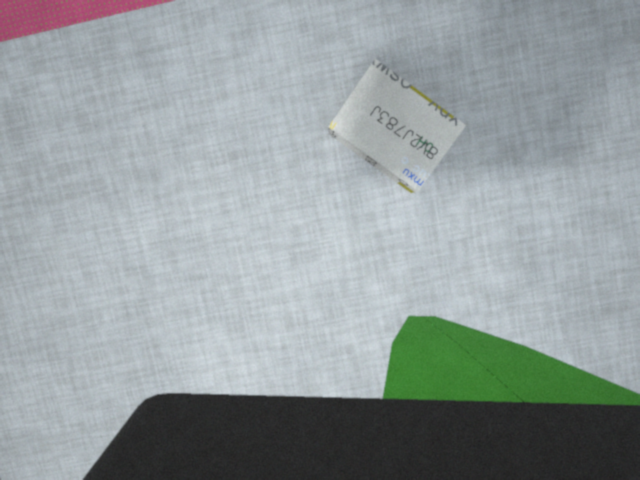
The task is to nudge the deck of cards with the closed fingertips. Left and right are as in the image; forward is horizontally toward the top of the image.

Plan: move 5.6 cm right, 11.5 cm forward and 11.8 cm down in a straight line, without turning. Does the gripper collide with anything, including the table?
No
